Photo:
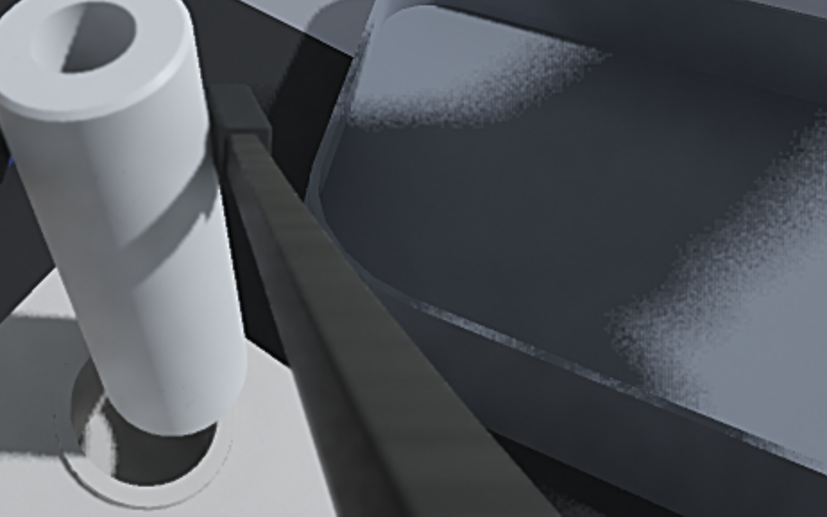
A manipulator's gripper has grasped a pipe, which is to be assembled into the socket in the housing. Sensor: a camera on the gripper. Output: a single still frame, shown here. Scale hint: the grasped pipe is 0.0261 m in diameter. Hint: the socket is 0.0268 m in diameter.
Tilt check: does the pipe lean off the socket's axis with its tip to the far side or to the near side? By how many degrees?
Far side, 1°
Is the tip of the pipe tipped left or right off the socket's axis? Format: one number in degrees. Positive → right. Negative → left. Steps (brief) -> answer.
Tip at (173, 358)
50 mm back along its center line: (122, 177)
If it were straight, that would be at (189, 172)
The difference has a component of 66.6 px left
At about 7.19 px/mm, that's 66.6 / 7.19 = 9.3 mm
Its top leans asin(9.3 / 50) = 11° that way, so its tip points right
So: 11
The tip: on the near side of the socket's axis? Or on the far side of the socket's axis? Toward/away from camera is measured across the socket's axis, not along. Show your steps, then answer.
Tip at (173, 358), socket at (144, 404)
Gap along the axis ≈ 10.3 mm
Pushed straight in, it lands at (170, 386)
Its miss has a component of 21.0 px to the far side
Scale that way ≈ 5.53 px/mm
Offset = 21.0 / 5.53 = 3.8 mm
So: Far side
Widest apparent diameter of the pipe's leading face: 148 px
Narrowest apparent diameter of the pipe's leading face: 143 px
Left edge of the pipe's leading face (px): (101, 356)
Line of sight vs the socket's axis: 25°
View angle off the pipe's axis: 28°
